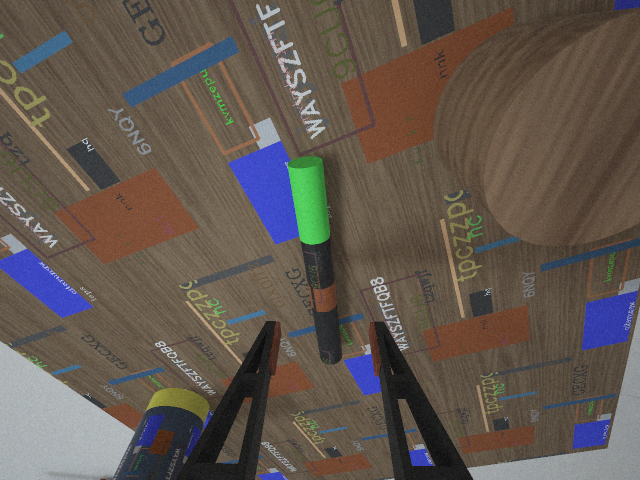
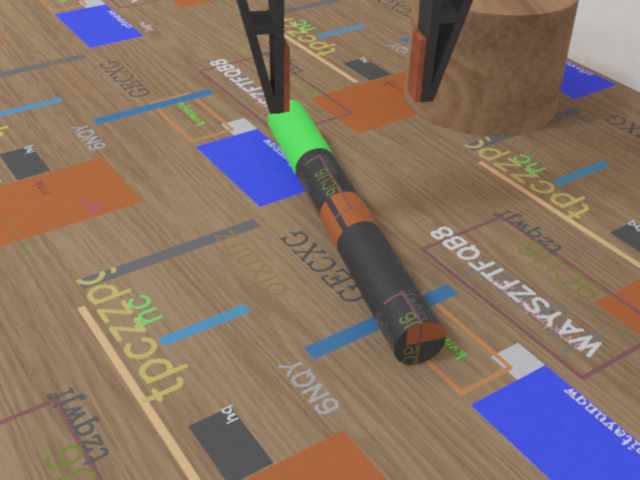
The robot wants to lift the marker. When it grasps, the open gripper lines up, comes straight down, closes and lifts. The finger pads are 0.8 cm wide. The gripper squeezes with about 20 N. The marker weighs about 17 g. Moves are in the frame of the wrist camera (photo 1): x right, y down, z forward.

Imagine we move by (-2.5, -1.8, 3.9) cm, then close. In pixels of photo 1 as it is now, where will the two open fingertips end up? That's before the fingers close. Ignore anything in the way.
(247, 278) and (315, 278)

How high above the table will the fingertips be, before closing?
0.5 cm

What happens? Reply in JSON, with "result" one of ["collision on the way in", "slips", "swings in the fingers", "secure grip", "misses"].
{"result": "collision on the way in"}
